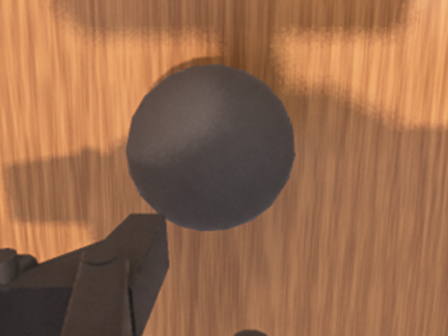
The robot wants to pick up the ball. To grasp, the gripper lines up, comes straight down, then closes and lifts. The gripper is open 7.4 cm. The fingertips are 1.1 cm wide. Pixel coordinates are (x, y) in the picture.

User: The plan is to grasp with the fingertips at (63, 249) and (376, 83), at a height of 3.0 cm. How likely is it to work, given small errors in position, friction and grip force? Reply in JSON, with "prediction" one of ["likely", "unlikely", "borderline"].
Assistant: {"prediction": "borderline"}
